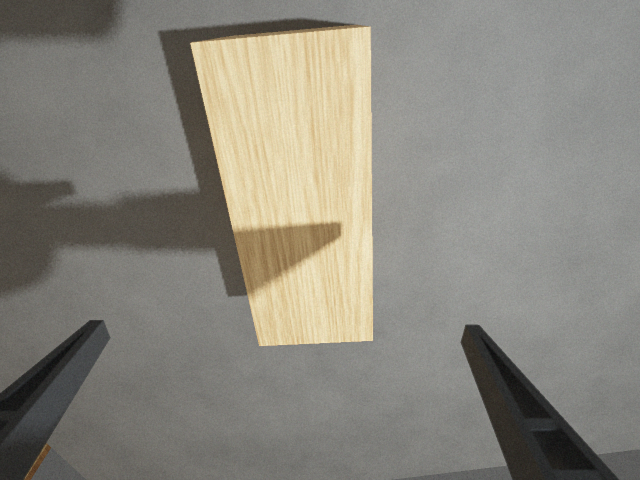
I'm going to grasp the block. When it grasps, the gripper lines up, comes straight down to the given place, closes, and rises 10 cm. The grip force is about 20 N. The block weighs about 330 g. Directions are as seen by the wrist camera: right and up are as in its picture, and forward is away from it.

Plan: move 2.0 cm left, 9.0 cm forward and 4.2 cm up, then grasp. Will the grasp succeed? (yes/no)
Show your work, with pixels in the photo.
Open fingertips: [169, 204] and [355, 206]
Their height above the table: 3.4 cm
Way in: a finger hits the block at [360, 226].
Answer: no
